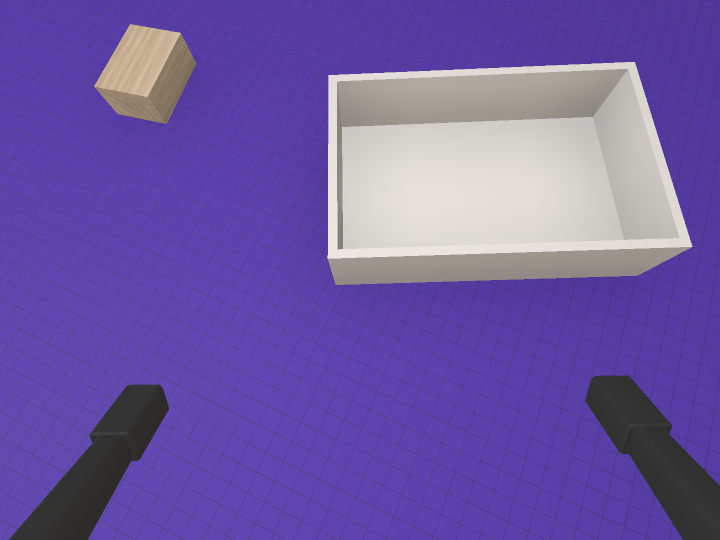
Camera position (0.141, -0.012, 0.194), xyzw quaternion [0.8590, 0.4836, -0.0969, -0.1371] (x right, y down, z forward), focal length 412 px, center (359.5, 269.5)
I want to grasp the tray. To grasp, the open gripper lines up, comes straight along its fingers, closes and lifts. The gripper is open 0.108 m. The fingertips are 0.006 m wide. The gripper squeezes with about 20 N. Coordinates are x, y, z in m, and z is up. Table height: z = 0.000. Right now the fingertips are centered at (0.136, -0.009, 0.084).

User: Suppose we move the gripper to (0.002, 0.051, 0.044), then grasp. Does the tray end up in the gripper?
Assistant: No.
